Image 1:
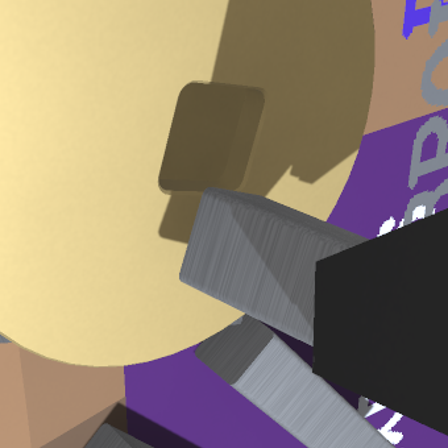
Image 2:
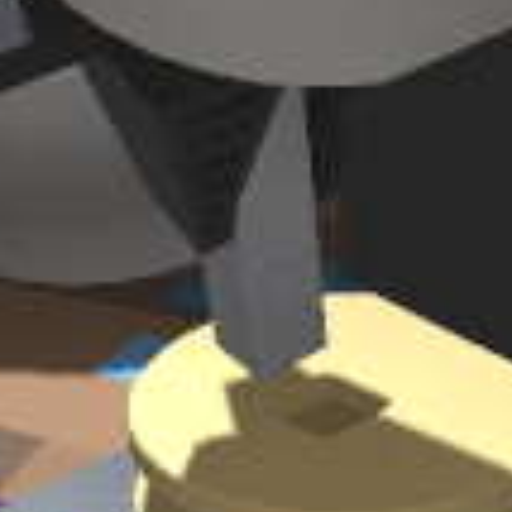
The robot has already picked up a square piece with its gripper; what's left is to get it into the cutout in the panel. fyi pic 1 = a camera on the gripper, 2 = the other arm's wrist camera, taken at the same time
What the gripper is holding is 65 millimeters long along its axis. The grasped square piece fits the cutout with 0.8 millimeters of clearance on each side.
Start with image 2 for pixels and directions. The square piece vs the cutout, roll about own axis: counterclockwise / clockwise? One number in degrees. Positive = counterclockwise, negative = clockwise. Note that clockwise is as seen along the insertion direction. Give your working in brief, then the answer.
Across its tip, its midline runs from [235, 360] to [305, 326]
Matched to the cutout, that would run from [239, 363] to [301, 323]
So it's rolled about 8° clockwise
Answer: -8
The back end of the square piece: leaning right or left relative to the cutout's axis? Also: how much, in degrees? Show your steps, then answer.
Tip at [270, 343]
20 mm back along its center line: [257, 234]
If it were straight, that would be at [263, 223]
The difference has a component of 6.1 px left
At about 6.74 px/mm, that's 6.1 / 6.74 = 0.9 mm
Its back end leans asin(0.9 / 20) = 3° that way, so its tip points right
Answer: 3° left
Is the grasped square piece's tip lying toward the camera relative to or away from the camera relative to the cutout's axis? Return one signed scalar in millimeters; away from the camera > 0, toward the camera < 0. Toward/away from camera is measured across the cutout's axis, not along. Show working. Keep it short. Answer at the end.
Image 2: tip at [270, 343], cutout at [325, 403]
Image 1: tip at [222, 238], cutout at [214, 141]
Let g be the gap along the axis, d the offset away from image 2's camera, and s the offset to the right in image 2
s ≈ -7.8 mm
In image 2 it looks 9.6 mm out along the axis: 0.88 g + 0.48 d + 0.01 s = 9.6
In image 1 it looks 10.6 mm across the axis (down is positive): 0.93 d - 0.36 s = 10.6
Solving: g = 6.4 mm, d = 8.4 mm
Answer: +8.4
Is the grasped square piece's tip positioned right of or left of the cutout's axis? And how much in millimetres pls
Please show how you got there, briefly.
Tip at [270, 343], cutout at [325, 403]
Gap along the axis ≈ 6.4 mm
Pushed straight in, it lands at [273, 380]
Its miss has a component of 51.0 px left
Scale that way ≈ 6.5 px/mm
Offset = 51.0 / 6.5 = 7.8 mm
Answer: 7.8 mm left
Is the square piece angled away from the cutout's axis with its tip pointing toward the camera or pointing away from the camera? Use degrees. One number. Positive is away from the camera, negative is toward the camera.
+10
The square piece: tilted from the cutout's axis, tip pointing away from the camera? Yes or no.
Yes
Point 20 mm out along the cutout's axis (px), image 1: [309, 198]
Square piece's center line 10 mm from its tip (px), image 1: [277, 262]
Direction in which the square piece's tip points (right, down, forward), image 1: [-0.73, -0.39, 0.56]
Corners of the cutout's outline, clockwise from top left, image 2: [256, 404], [327, 370], [395, 401], [324, 438]
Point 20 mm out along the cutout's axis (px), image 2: [319, 283]
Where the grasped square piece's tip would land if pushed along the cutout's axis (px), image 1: [195, 219]
